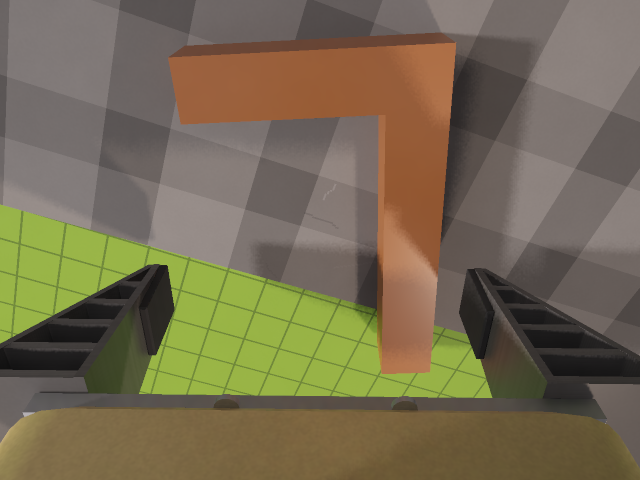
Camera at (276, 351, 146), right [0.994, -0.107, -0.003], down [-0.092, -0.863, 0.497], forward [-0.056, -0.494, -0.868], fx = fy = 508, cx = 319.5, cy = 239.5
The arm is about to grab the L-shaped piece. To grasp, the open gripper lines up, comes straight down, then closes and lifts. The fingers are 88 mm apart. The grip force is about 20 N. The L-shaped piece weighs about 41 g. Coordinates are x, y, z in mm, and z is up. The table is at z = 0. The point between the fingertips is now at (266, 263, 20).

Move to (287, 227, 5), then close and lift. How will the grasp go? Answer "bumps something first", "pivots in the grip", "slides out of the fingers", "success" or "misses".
success

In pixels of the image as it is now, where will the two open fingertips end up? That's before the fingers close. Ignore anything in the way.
(266, 340) and (510, 343)
